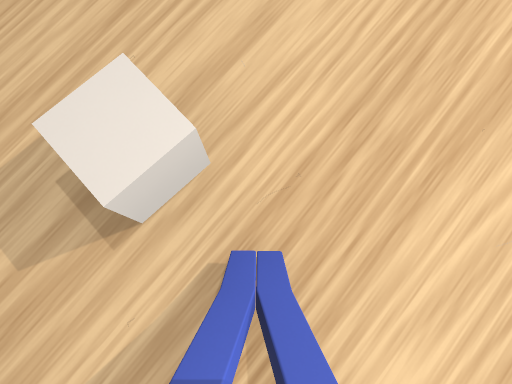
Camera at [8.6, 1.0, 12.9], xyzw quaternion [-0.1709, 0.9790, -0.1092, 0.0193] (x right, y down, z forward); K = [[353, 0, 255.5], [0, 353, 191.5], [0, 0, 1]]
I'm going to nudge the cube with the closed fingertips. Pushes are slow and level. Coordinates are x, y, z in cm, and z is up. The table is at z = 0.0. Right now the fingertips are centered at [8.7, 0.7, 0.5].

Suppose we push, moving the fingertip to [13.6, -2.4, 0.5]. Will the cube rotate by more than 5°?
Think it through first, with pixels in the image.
The push goes from [256, 261] to [159, 138].
In the image, it goes mostly up.
The center of mass is at [133, 146]. Projected to the push's height, it's at [144, 157].
The push's line passes right of the center of mass.
Pushing up, right of the center of mass, turns it counterclockwise.
Answer: Yes.
